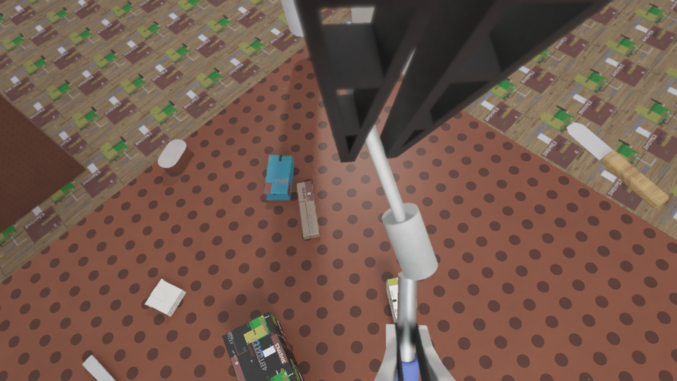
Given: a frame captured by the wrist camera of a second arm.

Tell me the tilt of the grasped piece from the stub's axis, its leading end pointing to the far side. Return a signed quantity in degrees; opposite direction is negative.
+16

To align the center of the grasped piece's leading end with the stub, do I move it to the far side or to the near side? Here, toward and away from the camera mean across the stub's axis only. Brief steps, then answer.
Leading end at (420,268), stub at (407,275)
Gap along the axis ≈ 6.3 mm
Pushed straight on, it lands at (419,286)
Its miss has a component of 10.2 px to the near side
Scale that way ≈ 1.19 px/mm
Offset = 10.2 / 1.19 = 8.6 mm
=> far side

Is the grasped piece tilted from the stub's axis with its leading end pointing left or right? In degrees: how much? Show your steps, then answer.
Leading end at (420,268)
30 mm back along its center line: (392,194)
If it were straight, that would be at (423,181)
The difference has a component of 29.8 px left
At about 3.19 px/mm, that's 29.8 / 3.19 = 9.3 mm
Its back end leans asin(9.3 / 30) = 18° that way, so its leading end points right
=> right, 18°

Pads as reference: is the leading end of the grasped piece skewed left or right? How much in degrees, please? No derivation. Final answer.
right, 20°

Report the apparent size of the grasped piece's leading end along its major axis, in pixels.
36 px

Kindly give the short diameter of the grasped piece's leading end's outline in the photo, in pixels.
22 px

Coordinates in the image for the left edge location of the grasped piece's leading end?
(403,272)

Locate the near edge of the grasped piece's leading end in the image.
(421,280)

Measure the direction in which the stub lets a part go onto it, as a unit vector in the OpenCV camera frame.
[0.01, 0.98, 0.22]

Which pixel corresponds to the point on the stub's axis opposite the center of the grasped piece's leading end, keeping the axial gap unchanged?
(408,258)
